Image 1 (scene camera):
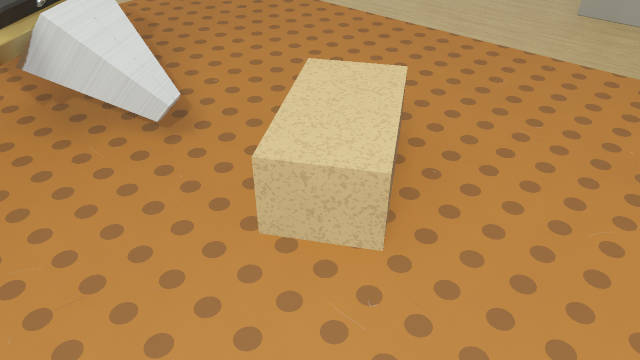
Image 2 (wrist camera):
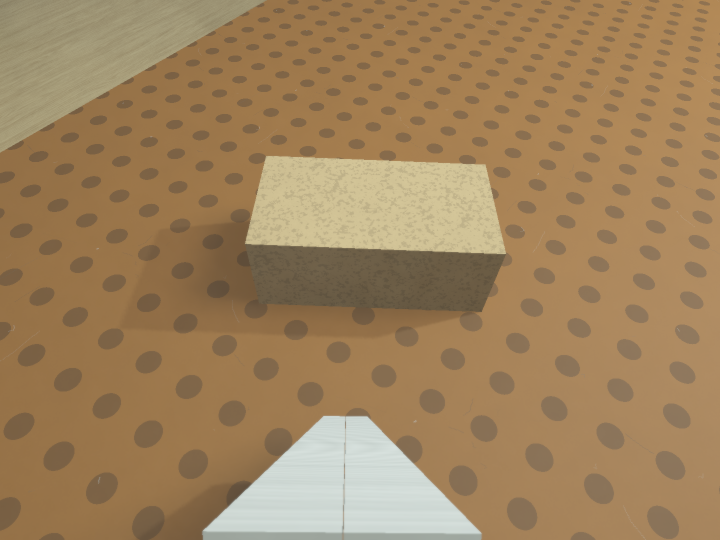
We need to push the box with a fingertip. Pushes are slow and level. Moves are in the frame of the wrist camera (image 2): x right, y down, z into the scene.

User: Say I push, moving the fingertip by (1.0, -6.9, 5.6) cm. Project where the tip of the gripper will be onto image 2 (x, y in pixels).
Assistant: (372, 234)

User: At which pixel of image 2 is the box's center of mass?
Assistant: (373, 233)

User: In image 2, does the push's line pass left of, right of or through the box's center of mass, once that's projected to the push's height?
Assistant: Through it

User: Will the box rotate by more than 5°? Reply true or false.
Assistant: false

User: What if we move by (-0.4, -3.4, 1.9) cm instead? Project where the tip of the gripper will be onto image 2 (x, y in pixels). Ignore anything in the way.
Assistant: (336, 323)

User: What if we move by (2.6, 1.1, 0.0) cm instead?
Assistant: (423, 467)

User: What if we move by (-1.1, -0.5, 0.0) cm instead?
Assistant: (313, 419)

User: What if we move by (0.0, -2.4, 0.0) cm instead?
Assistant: (345, 361)

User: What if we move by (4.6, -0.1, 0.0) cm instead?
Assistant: (487, 429)

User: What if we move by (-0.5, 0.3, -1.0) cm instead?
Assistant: (328, 455)
